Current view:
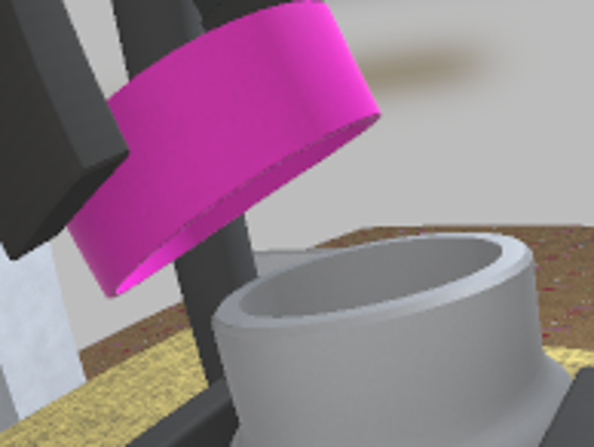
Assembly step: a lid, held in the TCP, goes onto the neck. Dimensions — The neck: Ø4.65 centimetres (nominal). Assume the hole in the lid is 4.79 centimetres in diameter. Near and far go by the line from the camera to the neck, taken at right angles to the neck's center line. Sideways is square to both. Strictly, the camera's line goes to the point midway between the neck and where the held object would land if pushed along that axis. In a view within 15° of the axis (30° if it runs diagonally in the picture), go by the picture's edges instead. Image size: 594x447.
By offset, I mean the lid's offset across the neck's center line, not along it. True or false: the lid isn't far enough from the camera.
False
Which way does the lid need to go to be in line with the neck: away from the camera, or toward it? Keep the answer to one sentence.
It needs to go toward the camera.
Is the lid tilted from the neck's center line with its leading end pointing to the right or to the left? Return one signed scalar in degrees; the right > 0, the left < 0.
20
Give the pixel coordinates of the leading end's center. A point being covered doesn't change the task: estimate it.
(242, 202)
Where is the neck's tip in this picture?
(369, 270)
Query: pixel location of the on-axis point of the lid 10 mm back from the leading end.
(213, 148)
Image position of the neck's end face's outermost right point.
(517, 239)
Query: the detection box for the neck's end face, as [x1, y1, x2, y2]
[216, 232, 524, 327]
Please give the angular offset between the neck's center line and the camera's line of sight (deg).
78
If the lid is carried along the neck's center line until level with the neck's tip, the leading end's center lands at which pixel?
(256, 275)
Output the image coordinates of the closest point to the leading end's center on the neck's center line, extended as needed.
(357, 186)
